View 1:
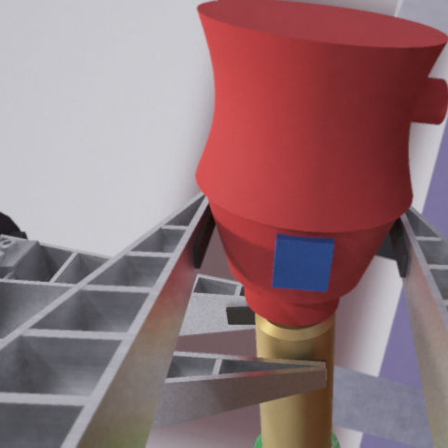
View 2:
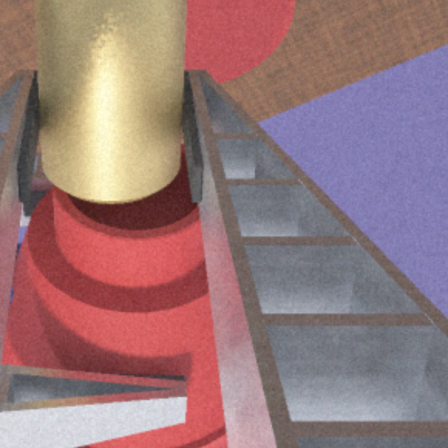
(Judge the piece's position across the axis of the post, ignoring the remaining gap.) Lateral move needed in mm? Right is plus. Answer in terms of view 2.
-4.0 mm
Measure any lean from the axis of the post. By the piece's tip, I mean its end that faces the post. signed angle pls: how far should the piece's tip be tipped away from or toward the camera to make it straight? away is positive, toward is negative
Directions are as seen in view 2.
+6°
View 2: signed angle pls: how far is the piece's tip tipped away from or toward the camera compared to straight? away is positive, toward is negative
-6°
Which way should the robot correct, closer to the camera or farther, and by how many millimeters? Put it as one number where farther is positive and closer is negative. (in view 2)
+1.2 mm
